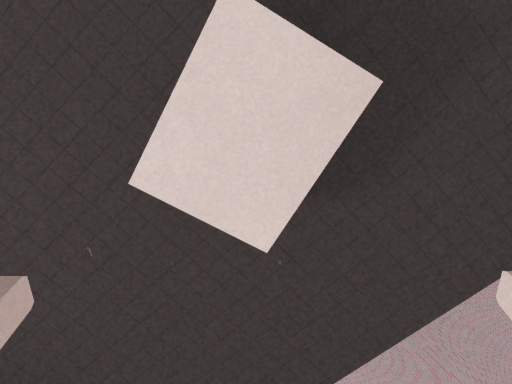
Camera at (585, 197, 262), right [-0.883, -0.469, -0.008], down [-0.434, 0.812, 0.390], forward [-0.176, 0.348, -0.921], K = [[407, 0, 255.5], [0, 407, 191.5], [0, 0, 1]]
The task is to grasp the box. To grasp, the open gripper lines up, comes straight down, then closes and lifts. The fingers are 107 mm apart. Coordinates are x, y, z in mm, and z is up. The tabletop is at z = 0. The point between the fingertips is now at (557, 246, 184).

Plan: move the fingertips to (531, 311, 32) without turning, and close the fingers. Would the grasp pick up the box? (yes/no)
no
